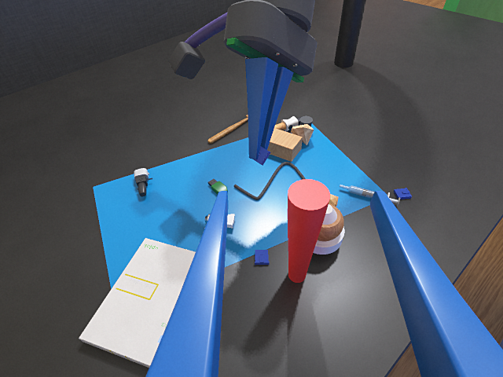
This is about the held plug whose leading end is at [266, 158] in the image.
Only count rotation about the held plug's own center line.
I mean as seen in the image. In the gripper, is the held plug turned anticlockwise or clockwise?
clockwise
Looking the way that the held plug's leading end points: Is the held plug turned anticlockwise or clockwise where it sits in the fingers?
anticlockwise
